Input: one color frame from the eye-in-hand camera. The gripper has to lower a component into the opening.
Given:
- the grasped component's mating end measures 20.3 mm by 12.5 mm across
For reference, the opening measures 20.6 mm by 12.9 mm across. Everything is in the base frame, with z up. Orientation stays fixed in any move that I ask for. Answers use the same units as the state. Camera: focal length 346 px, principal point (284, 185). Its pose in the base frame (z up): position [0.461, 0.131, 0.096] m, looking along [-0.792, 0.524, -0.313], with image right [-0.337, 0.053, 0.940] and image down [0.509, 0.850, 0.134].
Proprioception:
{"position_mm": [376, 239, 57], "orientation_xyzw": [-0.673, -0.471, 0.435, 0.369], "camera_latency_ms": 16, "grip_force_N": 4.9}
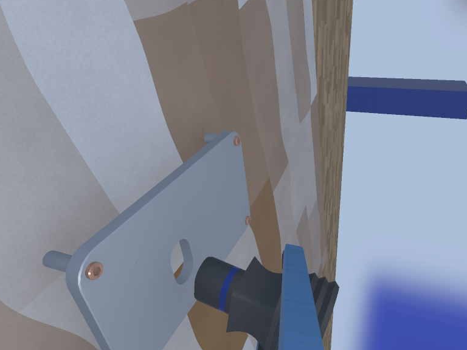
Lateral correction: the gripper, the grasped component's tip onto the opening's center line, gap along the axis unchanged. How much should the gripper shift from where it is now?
[-4, -1, 0]
